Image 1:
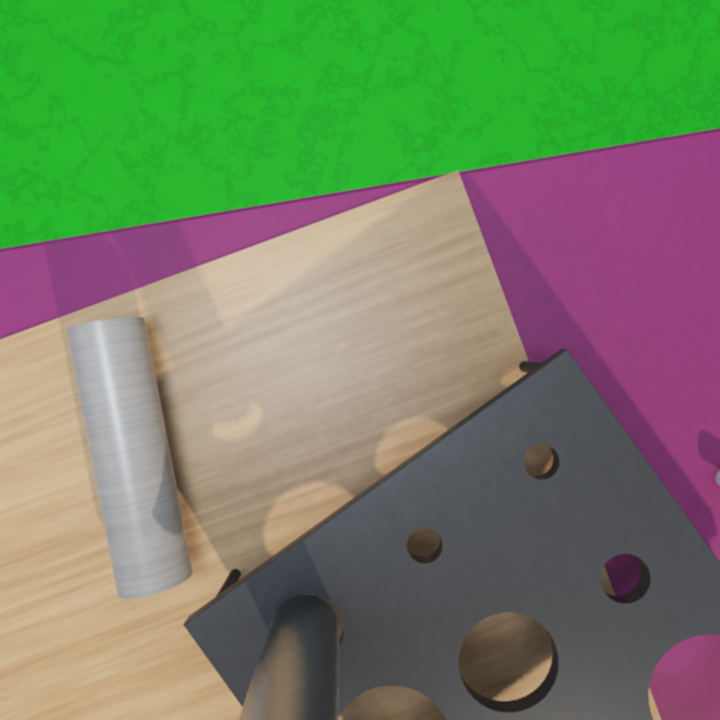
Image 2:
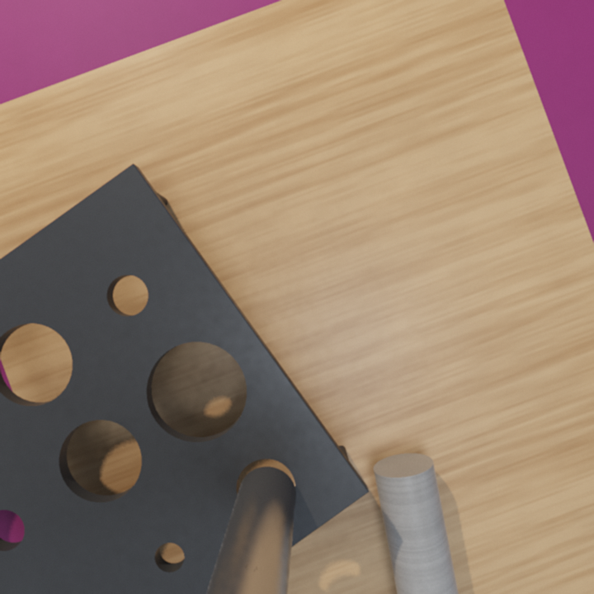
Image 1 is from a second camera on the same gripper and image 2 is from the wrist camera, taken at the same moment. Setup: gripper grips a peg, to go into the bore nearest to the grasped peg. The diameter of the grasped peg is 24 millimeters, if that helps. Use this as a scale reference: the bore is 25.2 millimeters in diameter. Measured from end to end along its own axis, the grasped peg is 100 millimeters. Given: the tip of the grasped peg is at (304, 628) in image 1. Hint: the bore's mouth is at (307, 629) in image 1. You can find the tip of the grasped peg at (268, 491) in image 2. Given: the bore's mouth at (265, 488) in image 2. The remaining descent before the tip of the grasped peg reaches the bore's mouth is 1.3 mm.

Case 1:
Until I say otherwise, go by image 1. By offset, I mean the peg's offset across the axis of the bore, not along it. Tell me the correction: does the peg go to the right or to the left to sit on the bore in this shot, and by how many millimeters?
To the right, 1.2 millimeters

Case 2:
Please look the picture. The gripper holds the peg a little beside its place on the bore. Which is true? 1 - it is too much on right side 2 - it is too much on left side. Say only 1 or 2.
2

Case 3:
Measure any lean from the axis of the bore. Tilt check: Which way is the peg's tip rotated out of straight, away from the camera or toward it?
The tip is rotated 6° away from the camera.

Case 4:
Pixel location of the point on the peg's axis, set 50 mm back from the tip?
(293, 698)

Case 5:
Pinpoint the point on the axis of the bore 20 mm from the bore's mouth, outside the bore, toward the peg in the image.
(301, 659)

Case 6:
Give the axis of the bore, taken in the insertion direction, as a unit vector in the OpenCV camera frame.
[0.00, 0.00, 1.00]

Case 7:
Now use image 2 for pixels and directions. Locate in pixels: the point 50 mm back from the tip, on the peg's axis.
(251, 574)

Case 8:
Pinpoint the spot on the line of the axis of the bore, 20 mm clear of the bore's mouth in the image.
(262, 509)

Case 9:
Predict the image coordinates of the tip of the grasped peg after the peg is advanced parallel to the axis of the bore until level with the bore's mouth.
(268, 490)

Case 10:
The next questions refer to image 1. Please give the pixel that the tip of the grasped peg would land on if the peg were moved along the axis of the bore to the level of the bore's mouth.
(305, 627)

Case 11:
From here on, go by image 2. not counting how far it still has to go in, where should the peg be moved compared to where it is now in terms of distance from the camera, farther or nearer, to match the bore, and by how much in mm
nearer, 0.8 mm
